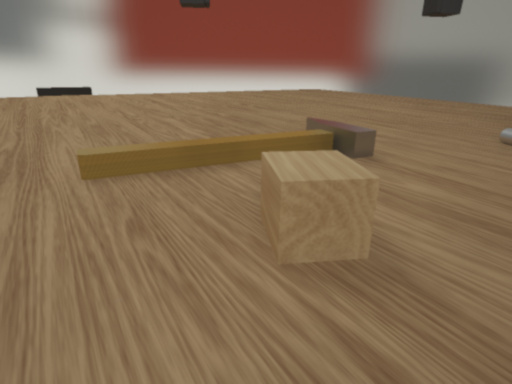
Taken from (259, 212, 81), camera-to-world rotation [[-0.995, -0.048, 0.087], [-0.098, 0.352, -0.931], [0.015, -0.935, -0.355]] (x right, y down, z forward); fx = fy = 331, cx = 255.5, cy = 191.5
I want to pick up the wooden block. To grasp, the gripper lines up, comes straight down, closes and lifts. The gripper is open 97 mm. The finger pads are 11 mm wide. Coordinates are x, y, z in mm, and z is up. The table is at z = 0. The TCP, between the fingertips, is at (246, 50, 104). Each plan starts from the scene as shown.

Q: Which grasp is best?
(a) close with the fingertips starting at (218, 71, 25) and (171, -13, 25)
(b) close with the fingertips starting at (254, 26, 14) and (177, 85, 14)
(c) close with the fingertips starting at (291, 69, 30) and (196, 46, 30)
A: (c)

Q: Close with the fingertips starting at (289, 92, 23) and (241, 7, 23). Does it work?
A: No

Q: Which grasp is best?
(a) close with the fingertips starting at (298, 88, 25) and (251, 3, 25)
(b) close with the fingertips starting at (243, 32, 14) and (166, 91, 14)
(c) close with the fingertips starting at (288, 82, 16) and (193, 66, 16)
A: (c)

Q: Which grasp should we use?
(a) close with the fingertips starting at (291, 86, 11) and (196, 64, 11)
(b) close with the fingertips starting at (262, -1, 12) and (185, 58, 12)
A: (a)
